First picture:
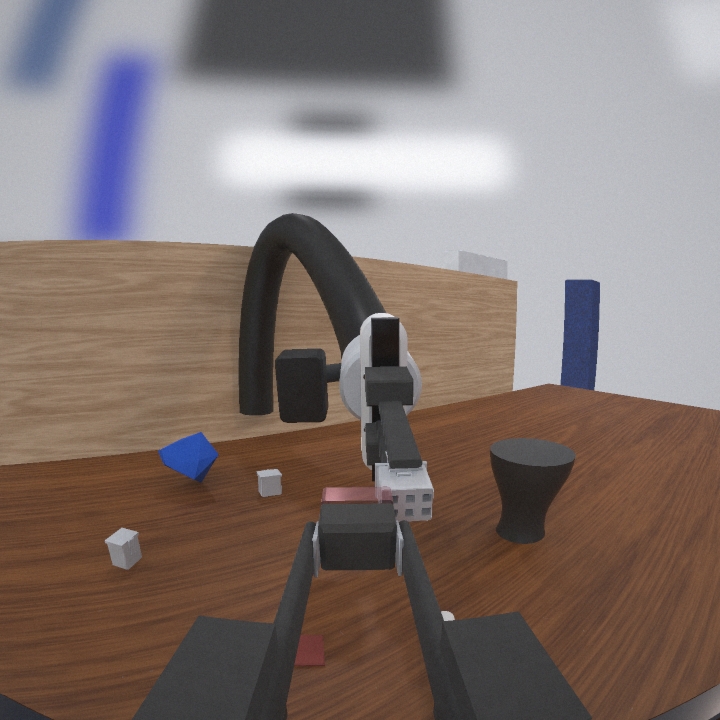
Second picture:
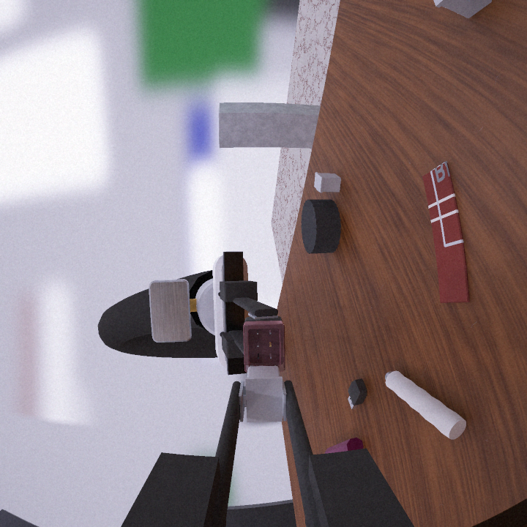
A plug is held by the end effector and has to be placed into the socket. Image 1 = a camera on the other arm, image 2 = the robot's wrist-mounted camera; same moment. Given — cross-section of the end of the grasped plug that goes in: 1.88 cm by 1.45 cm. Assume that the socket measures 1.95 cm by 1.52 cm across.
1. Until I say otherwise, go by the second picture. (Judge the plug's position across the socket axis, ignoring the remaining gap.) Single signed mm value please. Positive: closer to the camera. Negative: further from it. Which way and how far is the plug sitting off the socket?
-18
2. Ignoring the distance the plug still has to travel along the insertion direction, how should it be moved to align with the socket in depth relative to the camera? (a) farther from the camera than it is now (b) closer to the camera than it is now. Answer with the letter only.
b
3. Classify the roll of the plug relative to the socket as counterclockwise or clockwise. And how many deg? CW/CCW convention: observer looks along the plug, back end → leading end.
0°
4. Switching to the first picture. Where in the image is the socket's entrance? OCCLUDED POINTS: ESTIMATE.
(357, 509)
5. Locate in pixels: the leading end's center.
(407, 506)
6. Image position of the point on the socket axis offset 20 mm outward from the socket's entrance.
(356, 481)
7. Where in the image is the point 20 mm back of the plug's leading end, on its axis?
(400, 478)
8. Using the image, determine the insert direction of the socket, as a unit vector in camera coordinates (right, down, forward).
[0.01, 0.23, -0.97]
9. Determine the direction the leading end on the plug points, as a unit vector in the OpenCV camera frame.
[0.03, 0.23, -0.97]
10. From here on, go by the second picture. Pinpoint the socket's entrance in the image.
(264, 348)
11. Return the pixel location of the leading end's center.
(263, 384)
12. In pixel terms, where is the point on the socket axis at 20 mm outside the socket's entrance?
(265, 361)
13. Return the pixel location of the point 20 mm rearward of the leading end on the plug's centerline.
(264, 401)
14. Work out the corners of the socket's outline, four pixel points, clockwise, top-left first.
(247, 329), (280, 328), (280, 368), (248, 368)
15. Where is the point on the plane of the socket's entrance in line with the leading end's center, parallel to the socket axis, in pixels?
(263, 383)
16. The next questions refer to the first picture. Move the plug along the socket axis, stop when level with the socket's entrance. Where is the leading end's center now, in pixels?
(407, 506)
